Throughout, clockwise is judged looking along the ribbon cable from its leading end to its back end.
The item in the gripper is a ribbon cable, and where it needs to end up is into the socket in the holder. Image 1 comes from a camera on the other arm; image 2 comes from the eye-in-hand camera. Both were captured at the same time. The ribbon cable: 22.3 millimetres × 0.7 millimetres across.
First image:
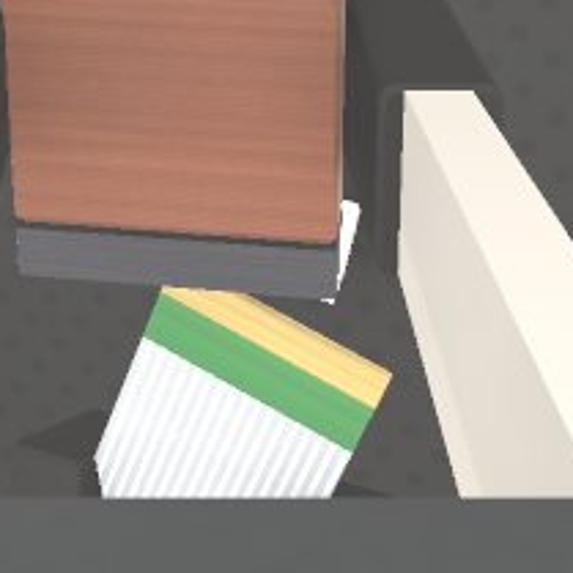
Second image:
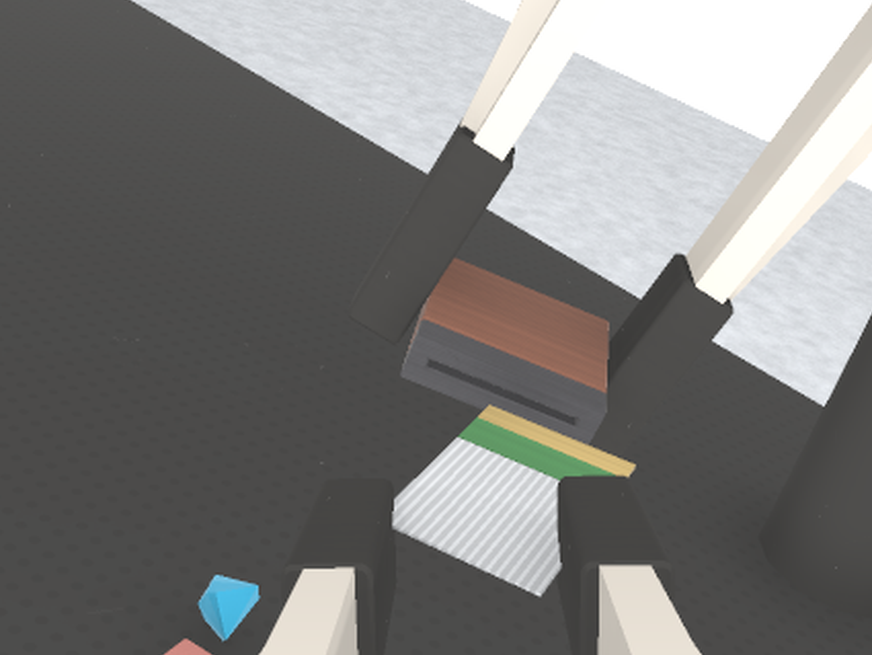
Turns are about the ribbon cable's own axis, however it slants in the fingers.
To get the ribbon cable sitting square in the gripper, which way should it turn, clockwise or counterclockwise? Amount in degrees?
Clockwise, 11 degrees

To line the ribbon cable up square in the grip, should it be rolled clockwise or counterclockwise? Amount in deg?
Clockwise, 11 degrees
